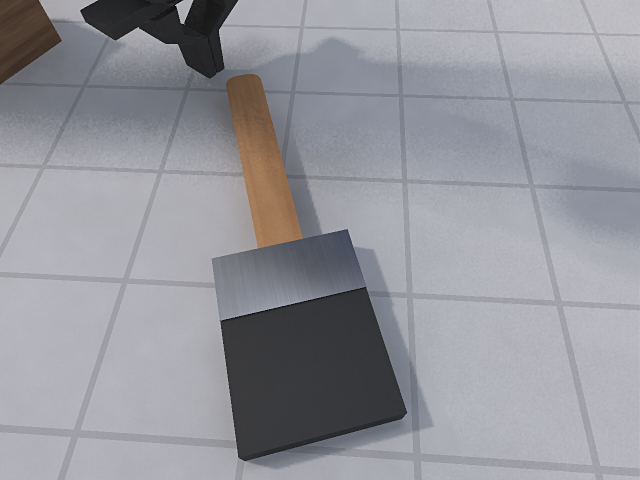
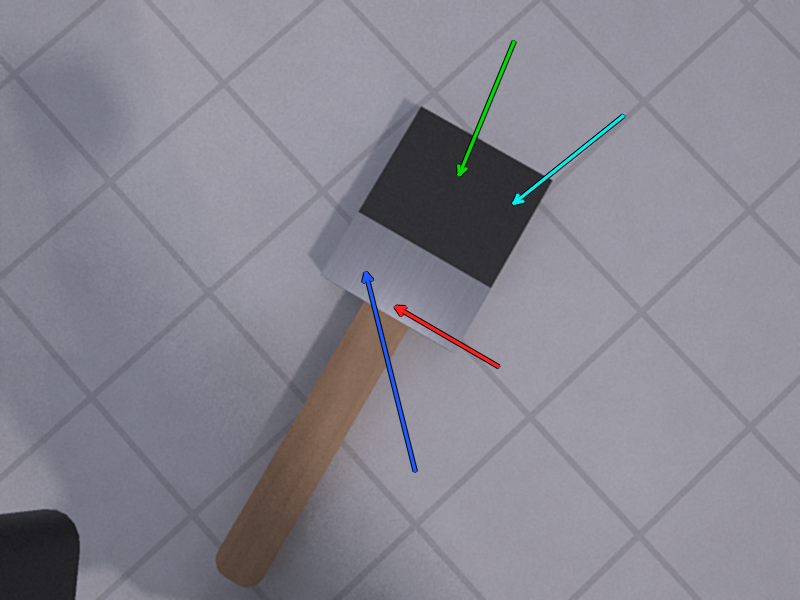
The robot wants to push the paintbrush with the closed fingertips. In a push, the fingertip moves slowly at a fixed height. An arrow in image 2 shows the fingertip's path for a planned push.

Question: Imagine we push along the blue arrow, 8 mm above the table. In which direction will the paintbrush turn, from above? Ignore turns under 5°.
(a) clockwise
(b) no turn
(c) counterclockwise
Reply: a
